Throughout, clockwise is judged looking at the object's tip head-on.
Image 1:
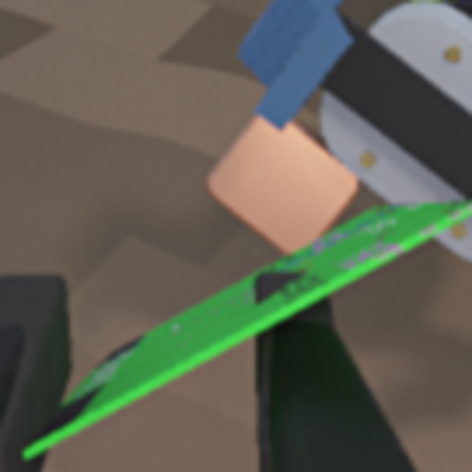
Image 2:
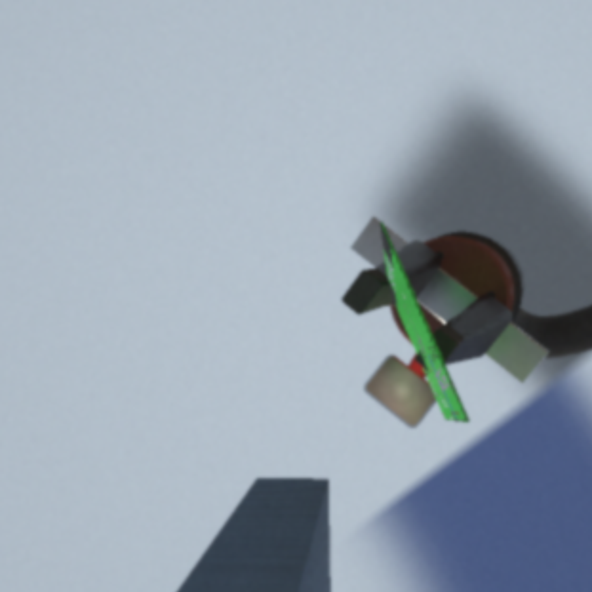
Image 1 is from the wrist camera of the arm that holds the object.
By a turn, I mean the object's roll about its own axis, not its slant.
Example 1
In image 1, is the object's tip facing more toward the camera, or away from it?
away
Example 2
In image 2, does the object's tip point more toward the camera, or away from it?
toward
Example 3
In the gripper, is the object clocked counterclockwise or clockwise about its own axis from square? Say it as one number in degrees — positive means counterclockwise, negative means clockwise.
-28.0
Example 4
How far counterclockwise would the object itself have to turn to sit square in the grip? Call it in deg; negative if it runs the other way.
28.0
